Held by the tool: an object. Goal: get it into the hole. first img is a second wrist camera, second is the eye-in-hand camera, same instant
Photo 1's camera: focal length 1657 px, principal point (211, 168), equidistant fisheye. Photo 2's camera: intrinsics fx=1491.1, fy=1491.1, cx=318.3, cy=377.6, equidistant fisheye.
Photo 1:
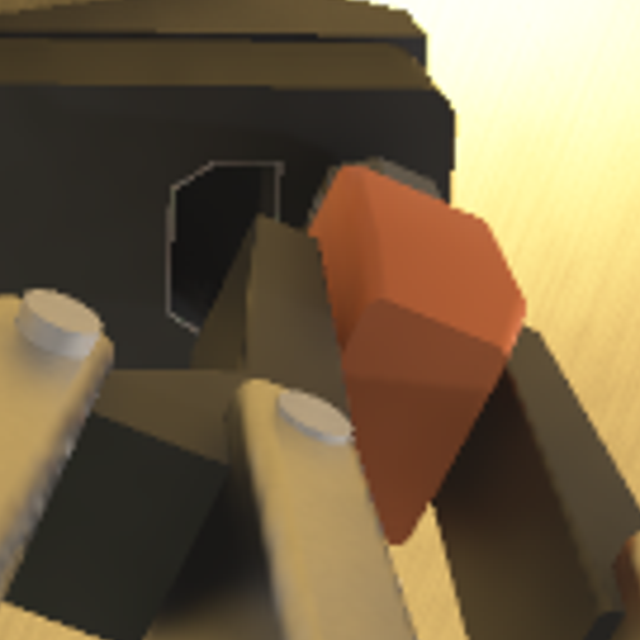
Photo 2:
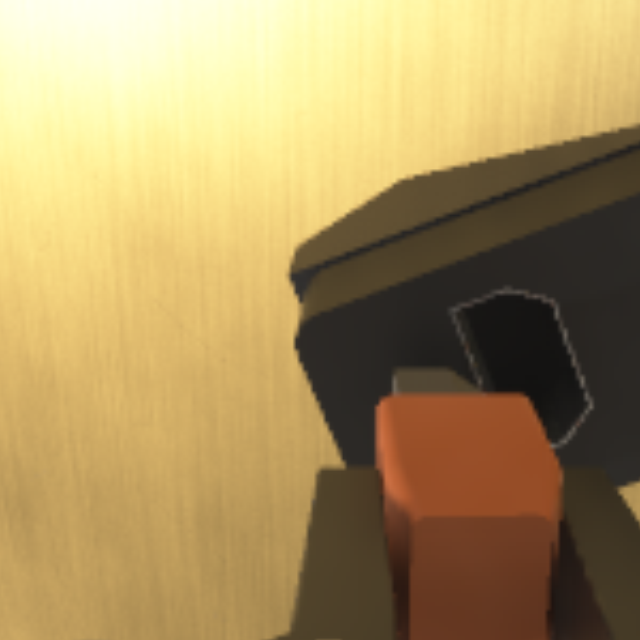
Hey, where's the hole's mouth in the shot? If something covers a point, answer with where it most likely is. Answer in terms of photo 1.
(223, 252)
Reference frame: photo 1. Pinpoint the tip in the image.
(348, 241)
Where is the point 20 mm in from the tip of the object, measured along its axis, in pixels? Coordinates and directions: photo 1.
(365, 317)
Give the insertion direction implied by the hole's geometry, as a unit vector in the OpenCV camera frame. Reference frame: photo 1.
[-0.06, -0.29, 0.96]
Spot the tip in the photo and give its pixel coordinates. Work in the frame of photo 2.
(437, 447)
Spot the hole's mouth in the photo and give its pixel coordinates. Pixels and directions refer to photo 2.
(526, 370)
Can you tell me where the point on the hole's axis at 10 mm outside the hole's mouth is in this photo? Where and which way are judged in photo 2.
(534, 400)
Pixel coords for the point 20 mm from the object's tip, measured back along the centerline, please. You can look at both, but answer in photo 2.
(454, 517)
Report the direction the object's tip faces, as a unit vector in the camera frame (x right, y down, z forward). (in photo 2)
[-0.01, -0.29, 0.96]
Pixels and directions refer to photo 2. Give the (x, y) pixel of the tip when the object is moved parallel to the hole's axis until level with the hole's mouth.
(436, 431)
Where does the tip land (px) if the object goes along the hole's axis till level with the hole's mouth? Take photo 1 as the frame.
(341, 225)
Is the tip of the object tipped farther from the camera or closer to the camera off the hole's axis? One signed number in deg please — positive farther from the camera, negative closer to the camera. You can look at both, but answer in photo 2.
1
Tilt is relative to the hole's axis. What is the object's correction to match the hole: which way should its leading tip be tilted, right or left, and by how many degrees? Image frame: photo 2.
Right, 4 degrees
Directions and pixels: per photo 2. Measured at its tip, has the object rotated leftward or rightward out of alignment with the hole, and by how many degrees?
Leftward, 4°
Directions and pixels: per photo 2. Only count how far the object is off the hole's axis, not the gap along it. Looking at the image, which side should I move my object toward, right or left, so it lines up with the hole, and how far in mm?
Right, 11.0 mm
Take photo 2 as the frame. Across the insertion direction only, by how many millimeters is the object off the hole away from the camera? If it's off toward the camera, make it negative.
+5.4 mm
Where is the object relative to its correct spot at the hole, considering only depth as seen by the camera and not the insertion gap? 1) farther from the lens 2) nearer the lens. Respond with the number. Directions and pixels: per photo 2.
1
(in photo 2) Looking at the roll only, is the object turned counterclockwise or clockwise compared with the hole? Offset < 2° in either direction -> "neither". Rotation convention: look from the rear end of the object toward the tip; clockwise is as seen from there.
clockwise
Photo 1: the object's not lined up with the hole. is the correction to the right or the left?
to the left
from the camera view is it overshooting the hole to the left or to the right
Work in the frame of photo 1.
to the right
